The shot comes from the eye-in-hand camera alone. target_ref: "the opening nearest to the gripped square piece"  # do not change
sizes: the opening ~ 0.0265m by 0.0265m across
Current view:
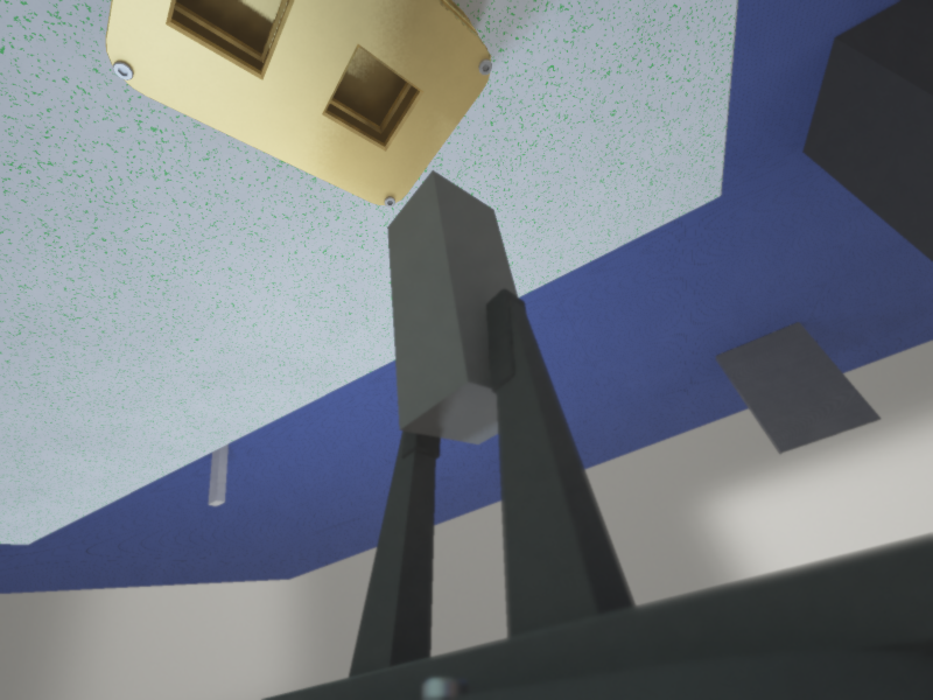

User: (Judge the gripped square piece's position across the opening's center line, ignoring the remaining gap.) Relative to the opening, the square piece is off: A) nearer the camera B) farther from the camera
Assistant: B

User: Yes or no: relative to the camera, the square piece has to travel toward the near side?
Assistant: Yes

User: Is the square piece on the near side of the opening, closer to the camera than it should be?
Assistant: No

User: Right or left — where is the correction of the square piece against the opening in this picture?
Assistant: Left

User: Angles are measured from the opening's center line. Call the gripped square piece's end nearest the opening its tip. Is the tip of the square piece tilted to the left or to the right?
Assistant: The tip is tilted to the right.

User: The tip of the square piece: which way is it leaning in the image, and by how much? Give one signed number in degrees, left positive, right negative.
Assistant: -5.8°
